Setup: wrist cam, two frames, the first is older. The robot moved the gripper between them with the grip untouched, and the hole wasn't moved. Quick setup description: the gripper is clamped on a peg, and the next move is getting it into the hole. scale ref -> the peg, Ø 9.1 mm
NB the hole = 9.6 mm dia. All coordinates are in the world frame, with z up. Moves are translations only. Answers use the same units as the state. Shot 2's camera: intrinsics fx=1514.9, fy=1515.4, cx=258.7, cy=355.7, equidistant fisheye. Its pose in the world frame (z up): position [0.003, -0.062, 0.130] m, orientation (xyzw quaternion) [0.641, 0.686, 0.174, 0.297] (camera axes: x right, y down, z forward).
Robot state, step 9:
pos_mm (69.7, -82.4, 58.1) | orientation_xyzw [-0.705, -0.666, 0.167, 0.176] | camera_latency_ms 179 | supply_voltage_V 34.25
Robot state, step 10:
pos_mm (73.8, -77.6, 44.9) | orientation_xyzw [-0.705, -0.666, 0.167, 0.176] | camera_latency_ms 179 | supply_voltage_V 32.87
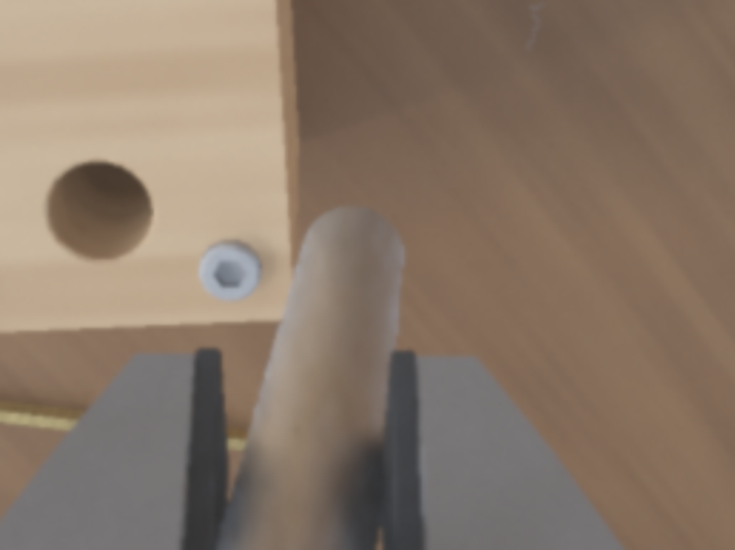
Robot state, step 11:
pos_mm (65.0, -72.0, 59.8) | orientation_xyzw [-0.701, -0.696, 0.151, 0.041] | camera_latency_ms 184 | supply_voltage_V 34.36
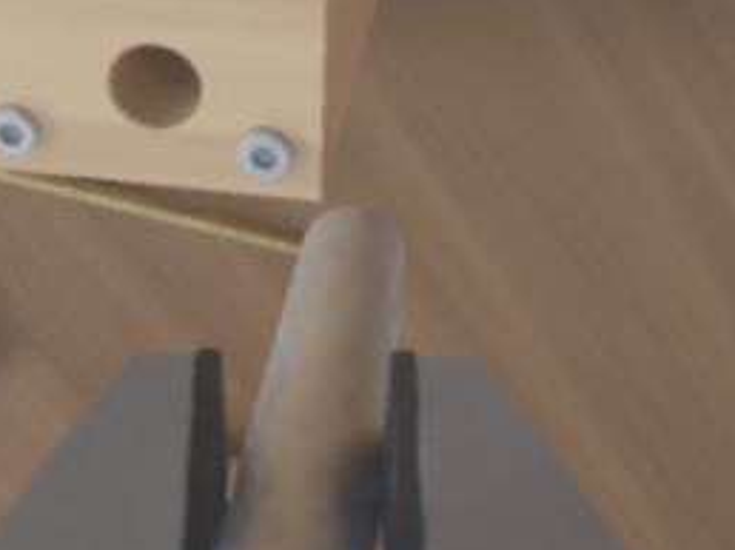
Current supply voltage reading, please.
34.36 V
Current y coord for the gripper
-72.0 mm
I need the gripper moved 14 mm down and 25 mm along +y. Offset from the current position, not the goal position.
(0.0, 25.0, -14.0)
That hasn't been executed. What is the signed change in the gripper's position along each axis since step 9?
(-4.7, 10.4, 1.7)
